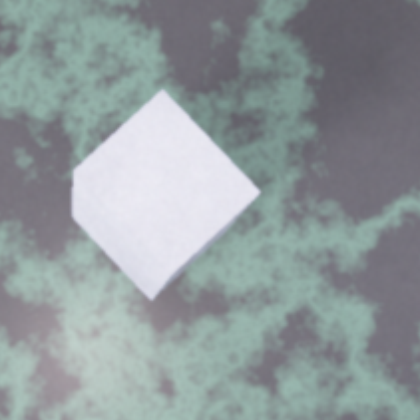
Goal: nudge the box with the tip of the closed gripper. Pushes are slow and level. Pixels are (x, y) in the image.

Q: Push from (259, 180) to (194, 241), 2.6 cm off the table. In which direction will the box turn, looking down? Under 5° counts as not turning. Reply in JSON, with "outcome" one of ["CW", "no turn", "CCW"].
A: {"outcome": "CW"}
